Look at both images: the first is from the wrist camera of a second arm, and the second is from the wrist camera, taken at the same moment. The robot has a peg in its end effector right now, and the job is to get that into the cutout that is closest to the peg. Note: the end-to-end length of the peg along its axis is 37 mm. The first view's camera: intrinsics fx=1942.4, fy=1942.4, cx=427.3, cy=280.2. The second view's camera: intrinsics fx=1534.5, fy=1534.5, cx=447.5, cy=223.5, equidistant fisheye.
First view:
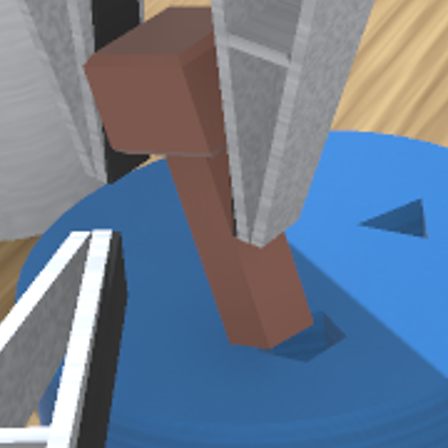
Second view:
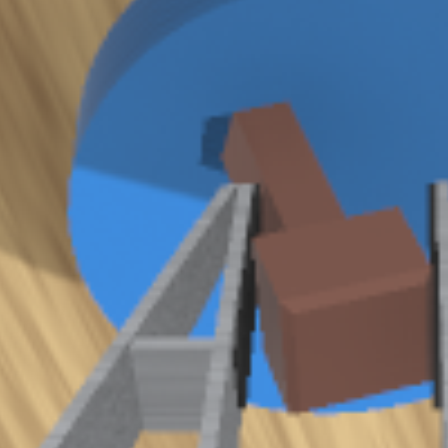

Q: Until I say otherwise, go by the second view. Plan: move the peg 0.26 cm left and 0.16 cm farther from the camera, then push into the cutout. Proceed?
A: Not yet. Tilt the peg's tail end 13 degrees left, pivoting on its tip. Roll it 9 degrees counterclockwise, as seen from its tail end. Then make that move, and slide it straight in.
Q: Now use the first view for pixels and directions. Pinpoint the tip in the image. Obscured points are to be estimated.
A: (272, 327)
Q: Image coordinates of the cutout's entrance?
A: (300, 335)
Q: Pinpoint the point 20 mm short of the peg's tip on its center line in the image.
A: (221, 172)
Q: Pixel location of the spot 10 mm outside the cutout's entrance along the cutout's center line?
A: (291, 263)
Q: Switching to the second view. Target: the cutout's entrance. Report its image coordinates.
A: (240, 144)
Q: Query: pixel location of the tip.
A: (263, 138)
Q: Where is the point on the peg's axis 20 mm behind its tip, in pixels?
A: (311, 242)
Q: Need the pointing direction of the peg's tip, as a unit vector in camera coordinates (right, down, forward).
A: [-0.34, -0.58, 0.74]
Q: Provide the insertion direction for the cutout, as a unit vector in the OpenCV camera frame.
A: [-0.12, -0.62, 0.77]
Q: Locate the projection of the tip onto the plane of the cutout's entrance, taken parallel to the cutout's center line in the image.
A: (263, 131)
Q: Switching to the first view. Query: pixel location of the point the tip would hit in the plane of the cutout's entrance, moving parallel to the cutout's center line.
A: (273, 336)
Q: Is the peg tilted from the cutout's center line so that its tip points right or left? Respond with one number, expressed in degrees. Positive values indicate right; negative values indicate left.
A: 10
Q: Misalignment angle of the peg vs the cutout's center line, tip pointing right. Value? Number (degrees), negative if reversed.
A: 10
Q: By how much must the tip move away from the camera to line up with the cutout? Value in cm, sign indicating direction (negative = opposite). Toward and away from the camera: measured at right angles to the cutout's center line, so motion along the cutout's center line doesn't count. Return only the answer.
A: -0.06
